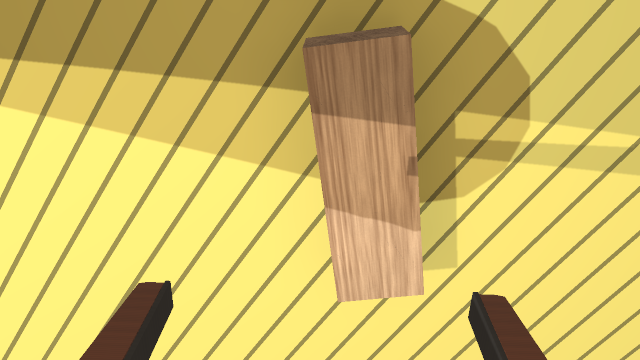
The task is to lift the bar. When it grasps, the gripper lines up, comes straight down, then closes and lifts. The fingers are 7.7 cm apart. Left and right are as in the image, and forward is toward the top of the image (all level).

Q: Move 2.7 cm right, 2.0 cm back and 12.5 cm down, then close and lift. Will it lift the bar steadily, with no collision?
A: Yes.

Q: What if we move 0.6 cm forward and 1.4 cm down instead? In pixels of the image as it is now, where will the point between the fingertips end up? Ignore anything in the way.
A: (321, 250)

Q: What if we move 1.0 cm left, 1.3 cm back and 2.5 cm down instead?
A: (292, 282)

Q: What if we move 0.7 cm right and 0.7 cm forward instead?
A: (347, 278)

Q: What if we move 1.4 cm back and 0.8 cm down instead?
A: (321, 320)

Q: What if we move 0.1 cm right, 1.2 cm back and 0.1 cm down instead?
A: (322, 334)

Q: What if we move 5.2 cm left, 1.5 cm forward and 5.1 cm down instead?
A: (173, 167)

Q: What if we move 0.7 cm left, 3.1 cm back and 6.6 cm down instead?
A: (307, 258)

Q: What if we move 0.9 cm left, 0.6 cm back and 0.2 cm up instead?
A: (286, 321)
